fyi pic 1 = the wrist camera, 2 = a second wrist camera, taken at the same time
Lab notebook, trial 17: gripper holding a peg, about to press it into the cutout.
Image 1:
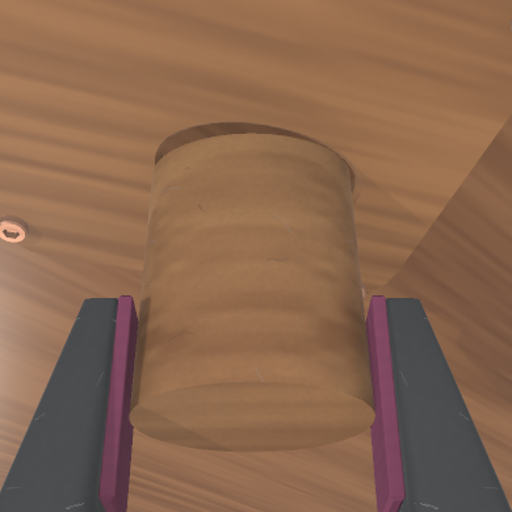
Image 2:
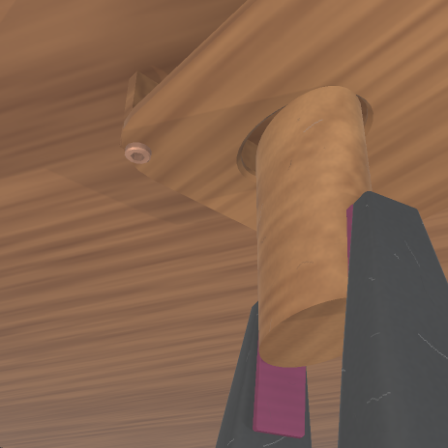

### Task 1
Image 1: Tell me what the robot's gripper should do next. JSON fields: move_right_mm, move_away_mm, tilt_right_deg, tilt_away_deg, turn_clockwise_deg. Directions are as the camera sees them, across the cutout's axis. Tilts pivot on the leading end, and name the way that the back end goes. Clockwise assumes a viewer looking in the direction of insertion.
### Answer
{"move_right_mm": 1.4, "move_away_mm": 0.2, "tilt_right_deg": 1, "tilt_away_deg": 1, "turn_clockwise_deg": 18}
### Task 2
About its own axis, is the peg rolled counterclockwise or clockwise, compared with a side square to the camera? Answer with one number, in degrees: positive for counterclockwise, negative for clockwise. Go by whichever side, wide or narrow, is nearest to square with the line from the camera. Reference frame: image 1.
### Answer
0
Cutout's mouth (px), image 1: (260, 176)
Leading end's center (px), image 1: (251, 178)
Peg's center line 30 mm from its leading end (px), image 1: (251, 355)
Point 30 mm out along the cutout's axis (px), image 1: (267, 354)
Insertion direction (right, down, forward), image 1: [-0.02, -0.82, 0.57]
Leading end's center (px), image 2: (306, 140)
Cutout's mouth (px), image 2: (302, 142)
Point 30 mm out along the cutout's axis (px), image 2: (308, 288)
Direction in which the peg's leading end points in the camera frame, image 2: [-0.07, -0.88, 0.47]
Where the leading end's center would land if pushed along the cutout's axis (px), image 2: (306, 138)
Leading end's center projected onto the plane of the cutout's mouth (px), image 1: (251, 176)
